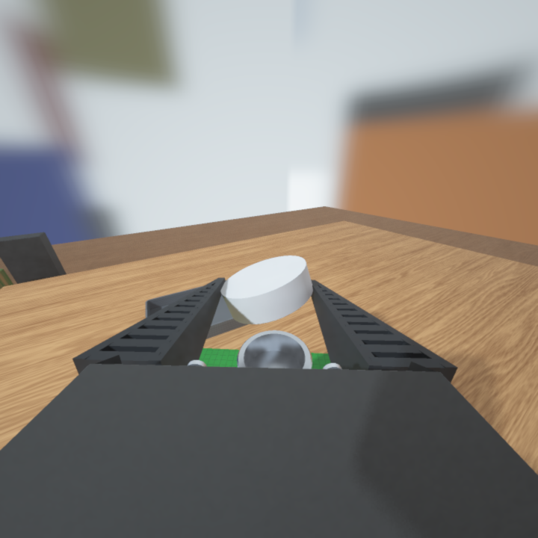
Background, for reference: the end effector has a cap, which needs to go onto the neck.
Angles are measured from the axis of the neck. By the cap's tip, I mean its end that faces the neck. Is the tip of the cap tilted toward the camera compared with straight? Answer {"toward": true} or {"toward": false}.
{"toward": true}
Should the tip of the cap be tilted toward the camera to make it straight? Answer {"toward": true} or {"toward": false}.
{"toward": false}
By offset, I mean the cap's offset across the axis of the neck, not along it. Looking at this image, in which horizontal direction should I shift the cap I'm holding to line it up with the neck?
To the right.
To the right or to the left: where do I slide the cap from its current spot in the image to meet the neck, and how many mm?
To the right, 1.7 mm
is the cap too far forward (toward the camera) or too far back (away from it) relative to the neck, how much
too far back, 13.2 mm
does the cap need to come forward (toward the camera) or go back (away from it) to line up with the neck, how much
forward, 13.2 mm
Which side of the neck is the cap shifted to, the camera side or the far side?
The far side, 13.2 mm.
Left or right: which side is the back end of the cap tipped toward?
Left
